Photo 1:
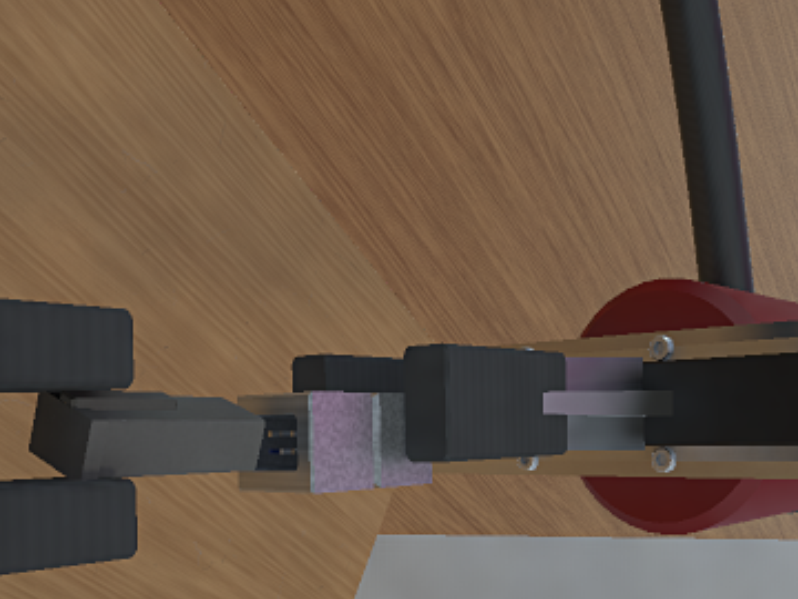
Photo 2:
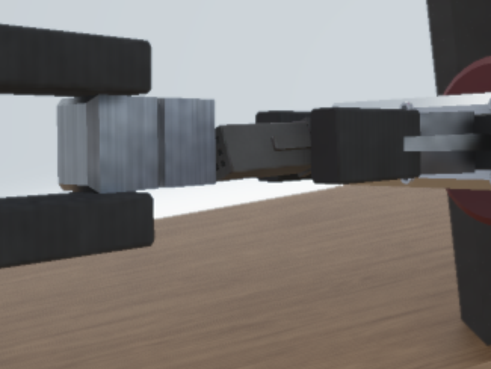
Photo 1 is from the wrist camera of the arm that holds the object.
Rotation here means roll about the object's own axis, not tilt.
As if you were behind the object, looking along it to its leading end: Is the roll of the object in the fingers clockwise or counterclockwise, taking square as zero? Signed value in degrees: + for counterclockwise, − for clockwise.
-20

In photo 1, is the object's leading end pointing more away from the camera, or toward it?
away

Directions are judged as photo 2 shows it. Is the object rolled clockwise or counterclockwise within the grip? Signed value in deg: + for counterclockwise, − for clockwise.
20
